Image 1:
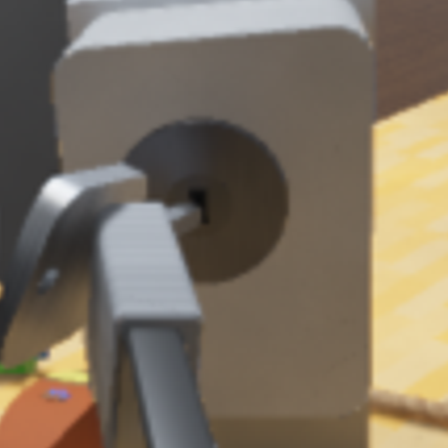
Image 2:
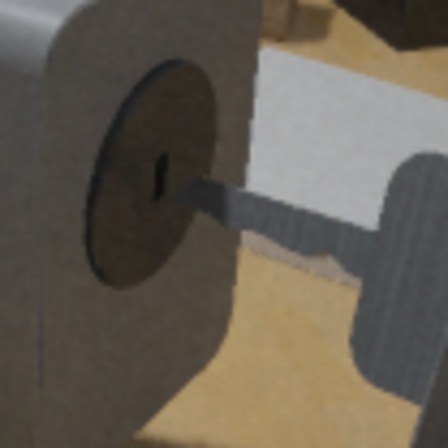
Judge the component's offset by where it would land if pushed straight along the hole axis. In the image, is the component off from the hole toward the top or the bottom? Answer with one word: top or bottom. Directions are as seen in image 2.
bottom

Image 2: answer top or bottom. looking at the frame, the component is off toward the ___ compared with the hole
bottom

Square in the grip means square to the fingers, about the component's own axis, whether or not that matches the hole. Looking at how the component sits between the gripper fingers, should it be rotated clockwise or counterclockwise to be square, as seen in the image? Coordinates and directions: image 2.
Counterclockwise

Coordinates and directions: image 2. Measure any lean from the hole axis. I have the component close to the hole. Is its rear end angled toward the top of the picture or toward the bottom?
Top

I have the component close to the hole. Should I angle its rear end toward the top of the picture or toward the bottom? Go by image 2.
Bottom

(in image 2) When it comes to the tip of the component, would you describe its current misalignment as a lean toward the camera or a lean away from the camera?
Away

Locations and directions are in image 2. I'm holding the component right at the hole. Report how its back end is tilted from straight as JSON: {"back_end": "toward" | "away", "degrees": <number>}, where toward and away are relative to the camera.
{"back_end": "toward", "degrees": 21}

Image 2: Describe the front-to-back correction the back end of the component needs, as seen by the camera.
Leaning away from the camera

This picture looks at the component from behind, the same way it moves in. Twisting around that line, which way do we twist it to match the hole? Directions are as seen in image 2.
Counterclockwise.

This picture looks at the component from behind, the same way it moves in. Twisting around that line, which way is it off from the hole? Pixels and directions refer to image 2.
Clockwise.
